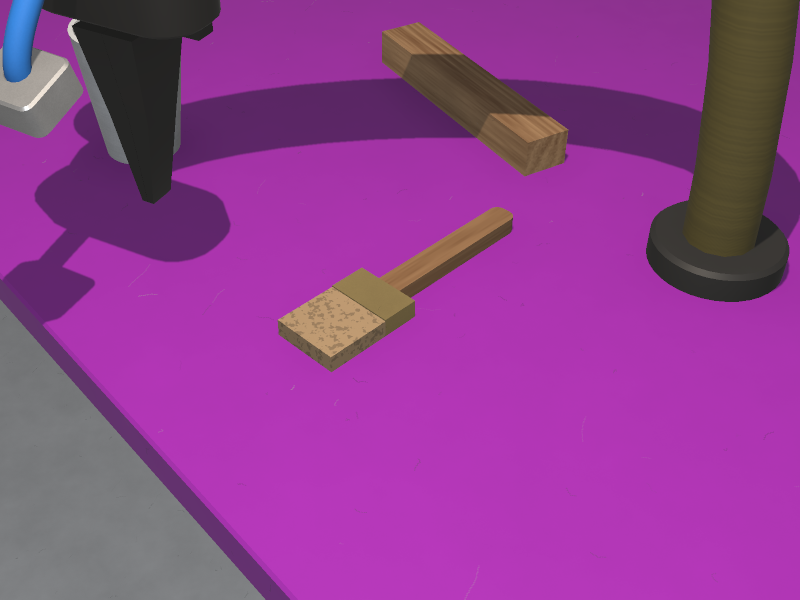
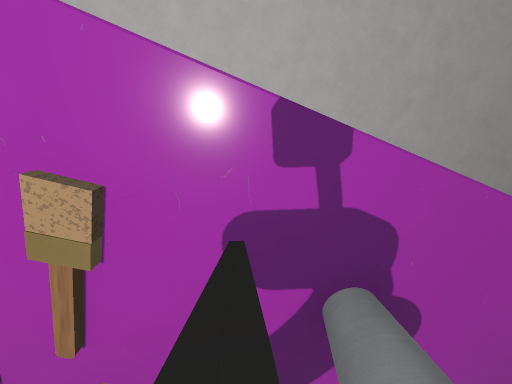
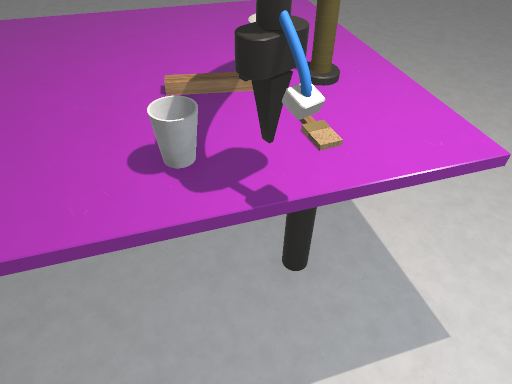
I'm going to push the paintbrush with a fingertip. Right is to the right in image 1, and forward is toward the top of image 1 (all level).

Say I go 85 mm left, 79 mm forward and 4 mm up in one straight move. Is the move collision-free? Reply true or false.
true
